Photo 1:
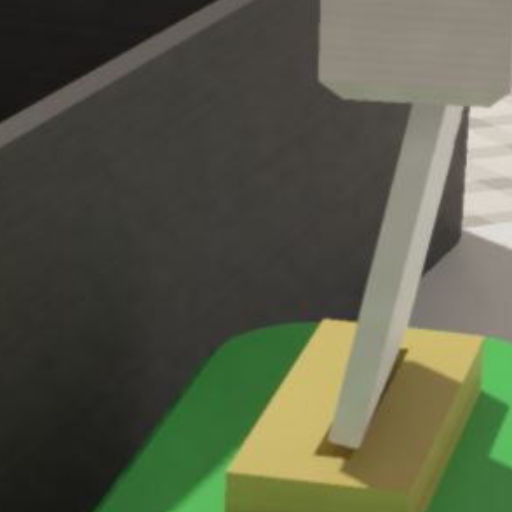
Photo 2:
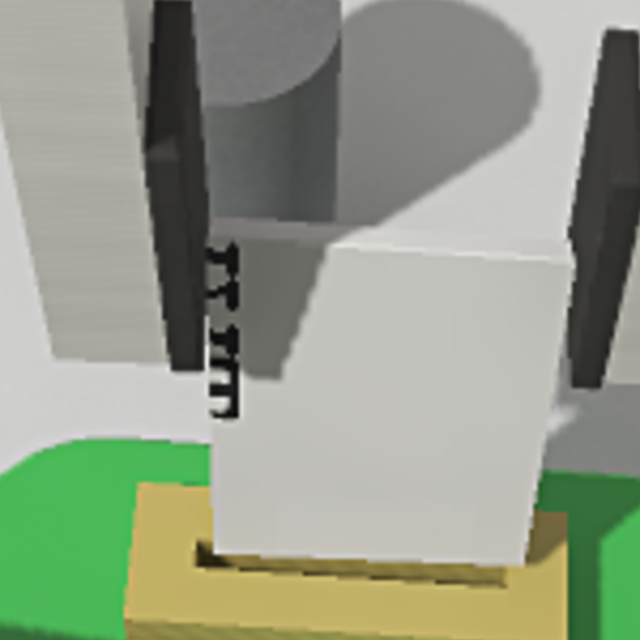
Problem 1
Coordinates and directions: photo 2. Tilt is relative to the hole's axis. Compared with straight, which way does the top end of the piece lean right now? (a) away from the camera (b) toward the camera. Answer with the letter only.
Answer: a

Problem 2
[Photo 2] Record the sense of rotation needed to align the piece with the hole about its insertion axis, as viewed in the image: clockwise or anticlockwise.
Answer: clockwise

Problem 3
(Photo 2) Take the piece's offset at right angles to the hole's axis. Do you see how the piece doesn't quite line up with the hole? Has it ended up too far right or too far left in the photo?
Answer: It's ended up too far right.

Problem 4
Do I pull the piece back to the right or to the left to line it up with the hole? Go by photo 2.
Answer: left
